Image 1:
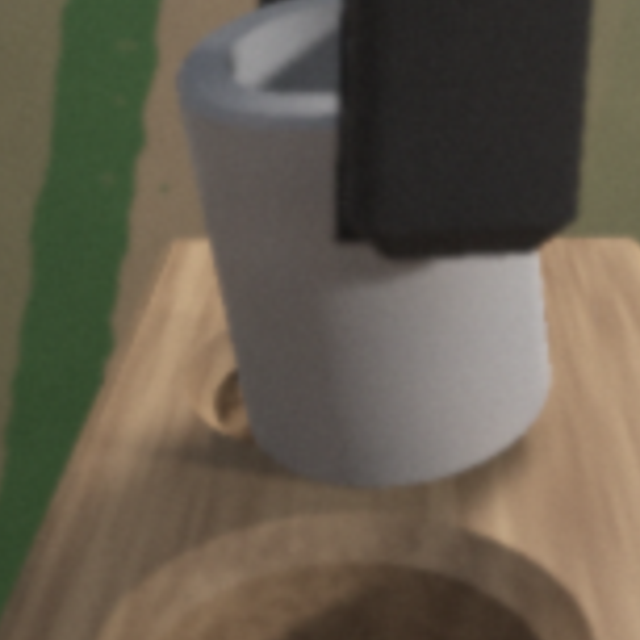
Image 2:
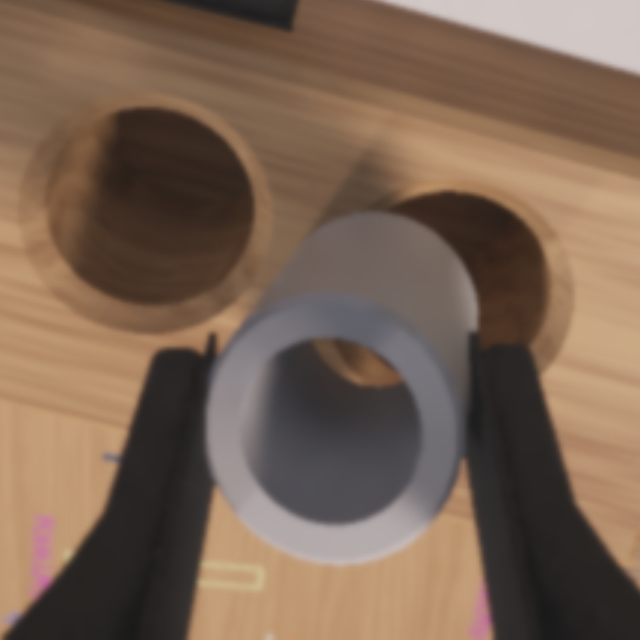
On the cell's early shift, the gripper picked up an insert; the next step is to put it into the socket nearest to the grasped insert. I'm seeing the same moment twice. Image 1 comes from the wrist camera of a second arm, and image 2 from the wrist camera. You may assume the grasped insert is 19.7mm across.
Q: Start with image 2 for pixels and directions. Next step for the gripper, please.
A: Swing the insert's rear end 7° right and 10° away from the camera, pivoting on its leading end. Move the insert 7.2 mm right. Then slide it straight in.
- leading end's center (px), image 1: (397, 385)
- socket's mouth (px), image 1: (362, 369)
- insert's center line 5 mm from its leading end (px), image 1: (387, 321)
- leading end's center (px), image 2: (375, 314)
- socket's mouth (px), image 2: (449, 298)
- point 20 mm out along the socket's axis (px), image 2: (463, 426)
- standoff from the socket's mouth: 2.1 mm
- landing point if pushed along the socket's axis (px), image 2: (376, 303)
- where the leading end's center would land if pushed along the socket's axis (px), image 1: (398, 415)
